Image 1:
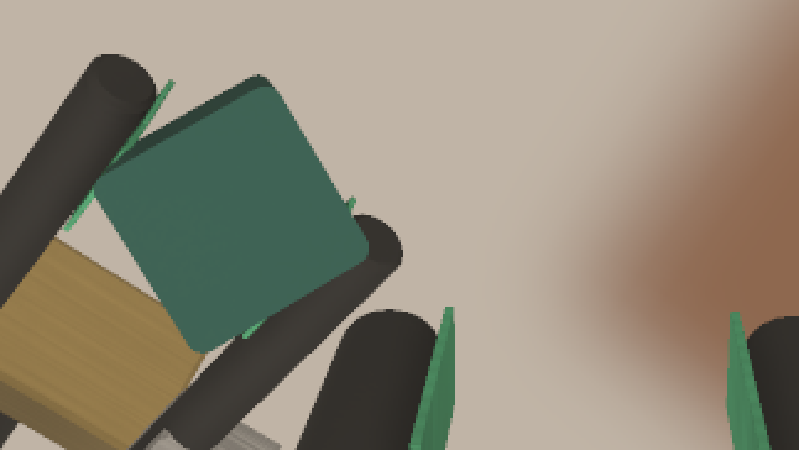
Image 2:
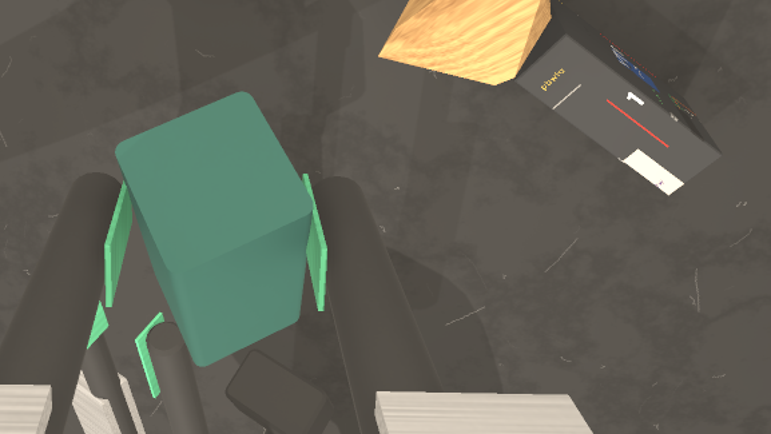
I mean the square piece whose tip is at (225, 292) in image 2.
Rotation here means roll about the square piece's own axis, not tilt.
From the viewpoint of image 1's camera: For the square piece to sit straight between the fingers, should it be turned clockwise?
no

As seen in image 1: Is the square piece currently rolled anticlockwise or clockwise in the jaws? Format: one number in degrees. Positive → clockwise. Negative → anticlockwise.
26

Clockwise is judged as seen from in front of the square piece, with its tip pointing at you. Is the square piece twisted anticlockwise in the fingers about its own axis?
no

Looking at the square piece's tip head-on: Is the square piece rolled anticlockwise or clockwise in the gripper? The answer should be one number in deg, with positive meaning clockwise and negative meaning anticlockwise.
26

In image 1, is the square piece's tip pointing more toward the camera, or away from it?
toward
